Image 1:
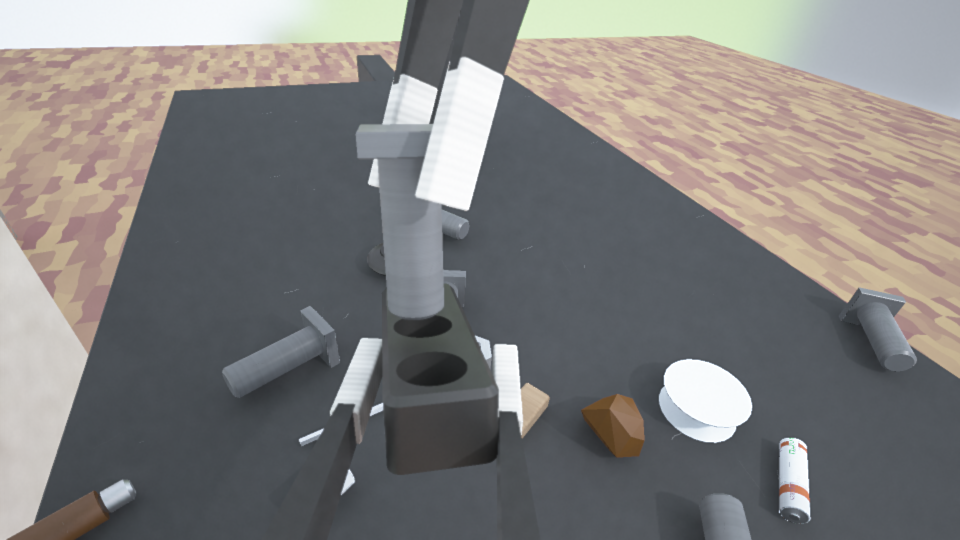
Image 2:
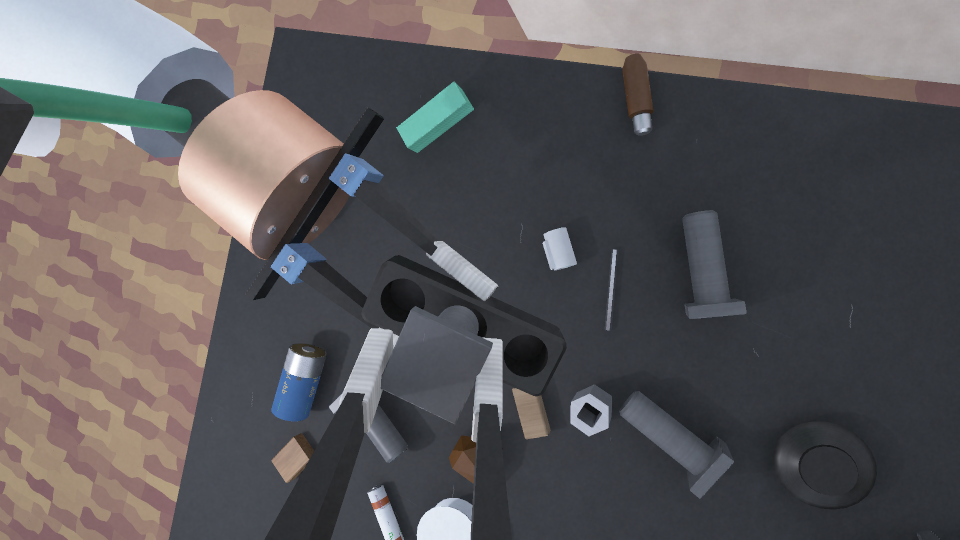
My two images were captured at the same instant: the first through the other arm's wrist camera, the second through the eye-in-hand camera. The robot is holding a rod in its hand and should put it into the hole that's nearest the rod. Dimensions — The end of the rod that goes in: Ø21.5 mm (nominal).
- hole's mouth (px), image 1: (423, 325)
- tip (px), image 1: (416, 309)
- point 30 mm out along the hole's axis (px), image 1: (420, 253)
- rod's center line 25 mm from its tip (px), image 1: (413, 248)
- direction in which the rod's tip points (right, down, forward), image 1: [0.00, 0.93, 0.36]
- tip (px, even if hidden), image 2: (458, 325)
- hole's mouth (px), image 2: (464, 328)
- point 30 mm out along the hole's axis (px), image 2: (460, 346)
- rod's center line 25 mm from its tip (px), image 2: (450, 337)
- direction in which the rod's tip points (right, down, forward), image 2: [0.09, -0.12, 0.99]
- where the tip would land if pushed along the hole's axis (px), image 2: (459, 320)
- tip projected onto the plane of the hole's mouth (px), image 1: (417, 330)
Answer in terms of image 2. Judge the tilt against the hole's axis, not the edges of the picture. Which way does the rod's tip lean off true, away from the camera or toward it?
Away
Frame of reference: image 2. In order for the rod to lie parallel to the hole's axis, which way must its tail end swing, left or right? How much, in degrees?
4 degrees right
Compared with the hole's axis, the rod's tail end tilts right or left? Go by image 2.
left
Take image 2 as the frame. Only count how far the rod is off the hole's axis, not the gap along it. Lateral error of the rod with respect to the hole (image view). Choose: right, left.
Left
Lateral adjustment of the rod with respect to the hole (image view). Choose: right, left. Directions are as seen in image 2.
Right
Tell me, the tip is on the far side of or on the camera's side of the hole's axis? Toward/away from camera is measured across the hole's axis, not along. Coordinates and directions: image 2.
camera's side
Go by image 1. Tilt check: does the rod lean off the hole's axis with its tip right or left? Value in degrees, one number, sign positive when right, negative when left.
1
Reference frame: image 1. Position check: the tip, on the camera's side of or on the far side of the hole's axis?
camera's side
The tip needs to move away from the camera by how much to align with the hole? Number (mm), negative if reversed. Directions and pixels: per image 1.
4.4
